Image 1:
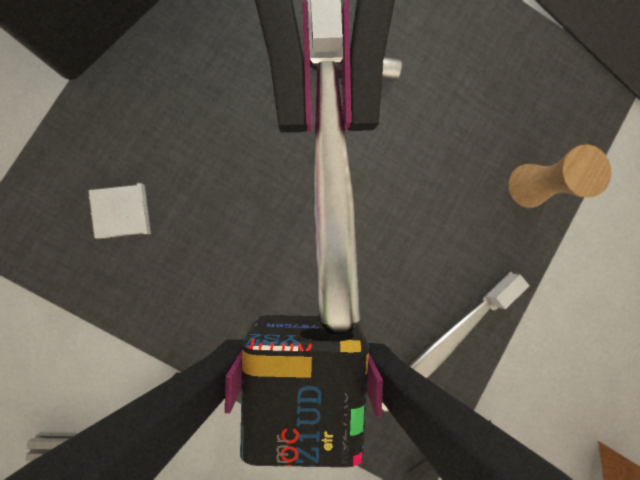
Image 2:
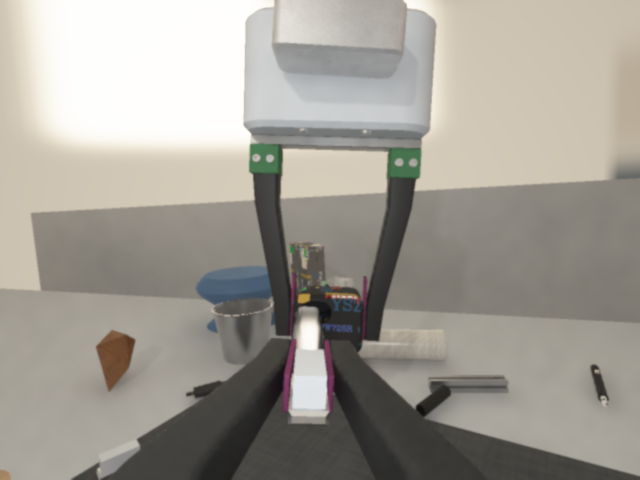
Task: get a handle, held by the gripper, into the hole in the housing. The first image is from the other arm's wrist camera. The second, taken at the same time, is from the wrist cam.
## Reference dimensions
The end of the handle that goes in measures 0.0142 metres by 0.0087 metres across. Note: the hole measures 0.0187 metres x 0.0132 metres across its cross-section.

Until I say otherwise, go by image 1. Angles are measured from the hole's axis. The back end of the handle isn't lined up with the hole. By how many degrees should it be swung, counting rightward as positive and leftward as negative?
+5°
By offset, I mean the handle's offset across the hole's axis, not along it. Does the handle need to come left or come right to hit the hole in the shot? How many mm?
Left, 4.5 mm
